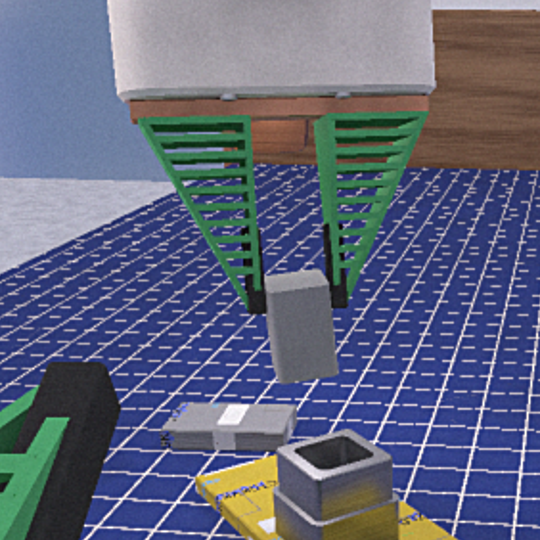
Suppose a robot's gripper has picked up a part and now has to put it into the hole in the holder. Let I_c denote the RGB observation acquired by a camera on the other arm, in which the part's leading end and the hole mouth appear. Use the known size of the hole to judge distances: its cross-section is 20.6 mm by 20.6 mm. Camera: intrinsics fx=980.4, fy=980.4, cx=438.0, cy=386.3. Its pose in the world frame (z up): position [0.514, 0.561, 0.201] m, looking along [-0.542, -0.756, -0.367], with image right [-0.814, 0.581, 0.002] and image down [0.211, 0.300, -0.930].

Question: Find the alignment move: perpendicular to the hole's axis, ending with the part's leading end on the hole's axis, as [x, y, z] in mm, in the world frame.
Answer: [-0.5, 16.0, 0.0]
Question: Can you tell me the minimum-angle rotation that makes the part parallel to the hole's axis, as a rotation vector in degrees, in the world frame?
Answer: [-1, -4, 0]
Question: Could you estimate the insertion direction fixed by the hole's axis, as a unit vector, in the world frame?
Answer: [0.00, 0.00, -1.00]
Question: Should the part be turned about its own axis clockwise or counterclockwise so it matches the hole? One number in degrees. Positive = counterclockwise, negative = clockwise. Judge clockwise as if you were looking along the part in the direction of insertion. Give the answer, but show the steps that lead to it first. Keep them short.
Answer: Across its leading end, its midline runs from (275, 374) to (334, 364)
Matched to the hole, that would run from (278, 377) to (331, 361)
So it's rolled about 19° clockwise
Final answer: +19
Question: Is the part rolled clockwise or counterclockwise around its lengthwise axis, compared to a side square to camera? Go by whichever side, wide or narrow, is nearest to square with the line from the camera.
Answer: counterclockwise
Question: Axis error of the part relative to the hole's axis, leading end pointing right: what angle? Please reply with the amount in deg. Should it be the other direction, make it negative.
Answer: +4
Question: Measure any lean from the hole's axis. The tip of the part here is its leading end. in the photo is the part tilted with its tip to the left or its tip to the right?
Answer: right
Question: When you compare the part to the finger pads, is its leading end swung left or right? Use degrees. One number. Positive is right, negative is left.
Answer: +4
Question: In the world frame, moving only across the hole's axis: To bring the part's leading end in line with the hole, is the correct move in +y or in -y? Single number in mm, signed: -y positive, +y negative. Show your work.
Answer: Move right ≈ 8.0 mm, along [-0.88, 0.47, 0.00]
Move away from the camera ≈ -13.9 mm, along [-0.47, -0.88, 0.00]
y: 8.0 × 0.47 + -13.9 × -0.88 = 16.0 mm
Final answer: -16.0
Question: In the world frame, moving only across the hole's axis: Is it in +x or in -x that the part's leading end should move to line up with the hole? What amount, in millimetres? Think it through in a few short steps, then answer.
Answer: Move right ≈ 8.0 mm, along [-0.88, 0.47, 0.00]
Move away from the camera ≈ -13.9 mm, along [-0.47, -0.88, 0.00]
x: 8.0 × -0.88 + -13.9 × -0.47 = -0.5 mm
Final answer: -x, 0.5 mm
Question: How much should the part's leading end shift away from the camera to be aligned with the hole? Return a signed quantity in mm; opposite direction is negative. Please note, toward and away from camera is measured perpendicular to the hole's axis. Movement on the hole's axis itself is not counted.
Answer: -13.9
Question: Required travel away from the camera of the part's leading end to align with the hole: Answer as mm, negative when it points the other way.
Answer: -13.9
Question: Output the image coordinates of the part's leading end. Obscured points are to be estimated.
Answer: (305, 369)
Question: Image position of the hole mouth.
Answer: (333, 452)
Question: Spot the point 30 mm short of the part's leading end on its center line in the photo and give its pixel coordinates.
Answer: (294, 282)
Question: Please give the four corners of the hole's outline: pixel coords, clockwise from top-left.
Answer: (290, 449), (344, 434), (377, 455), (321, 472)
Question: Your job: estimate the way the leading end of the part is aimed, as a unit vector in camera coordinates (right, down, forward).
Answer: [0.06, 0.92, 0.39]
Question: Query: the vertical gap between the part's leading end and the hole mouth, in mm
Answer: 24.2 mm
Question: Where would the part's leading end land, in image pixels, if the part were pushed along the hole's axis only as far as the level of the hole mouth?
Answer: (308, 436)
